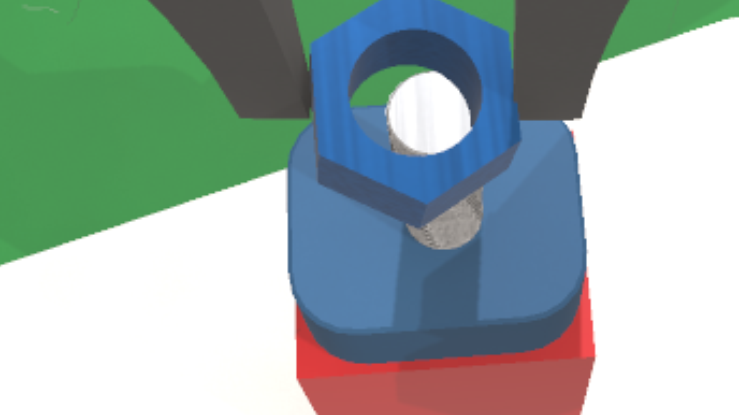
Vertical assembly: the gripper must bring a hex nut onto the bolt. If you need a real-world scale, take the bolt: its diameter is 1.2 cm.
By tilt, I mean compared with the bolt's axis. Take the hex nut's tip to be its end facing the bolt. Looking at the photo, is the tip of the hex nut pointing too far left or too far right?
It's pointing too far left.

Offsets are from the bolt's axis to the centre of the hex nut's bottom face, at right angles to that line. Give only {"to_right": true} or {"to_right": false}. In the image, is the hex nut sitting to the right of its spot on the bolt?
{"to_right": false}

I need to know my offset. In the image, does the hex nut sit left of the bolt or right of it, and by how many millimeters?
Left of it, 2.9 mm

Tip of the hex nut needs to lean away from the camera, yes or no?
No

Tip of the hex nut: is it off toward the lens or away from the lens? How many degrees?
Away from the lens, 5°

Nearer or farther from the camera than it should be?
nearer
